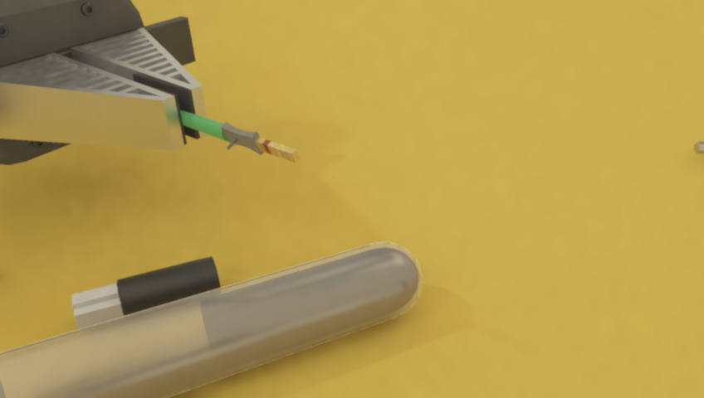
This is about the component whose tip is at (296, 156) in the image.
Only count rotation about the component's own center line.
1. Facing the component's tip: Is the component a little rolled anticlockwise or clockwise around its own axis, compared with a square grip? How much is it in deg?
21° anticlockwise
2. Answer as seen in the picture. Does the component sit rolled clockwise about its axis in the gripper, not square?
No
